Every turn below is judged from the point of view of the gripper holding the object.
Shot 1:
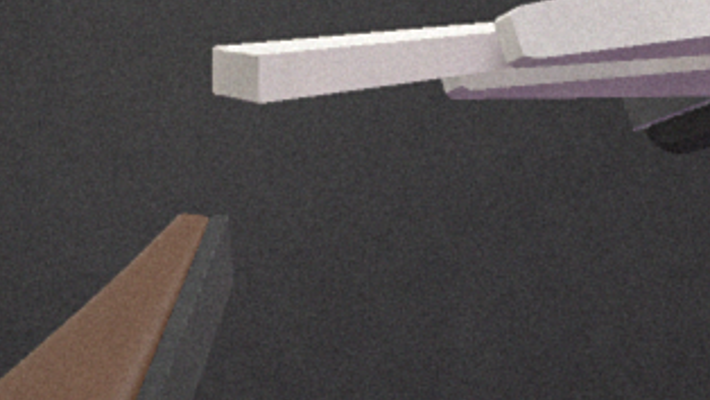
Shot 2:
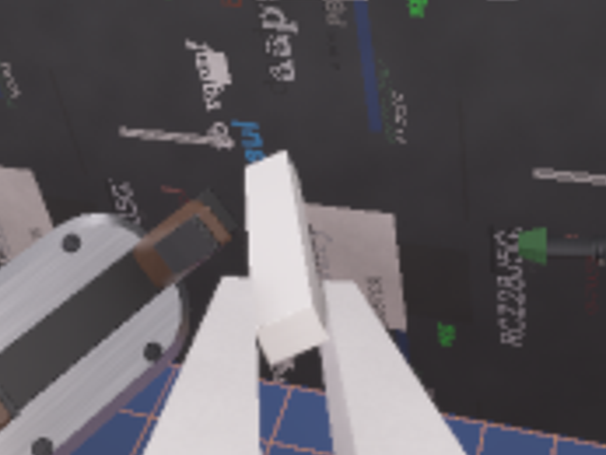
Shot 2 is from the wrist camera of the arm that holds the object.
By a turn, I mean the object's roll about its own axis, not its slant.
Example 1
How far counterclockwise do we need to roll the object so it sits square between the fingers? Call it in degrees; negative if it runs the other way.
-27

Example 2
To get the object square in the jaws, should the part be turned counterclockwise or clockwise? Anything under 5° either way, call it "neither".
clockwise

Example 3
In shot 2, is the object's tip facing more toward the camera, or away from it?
away
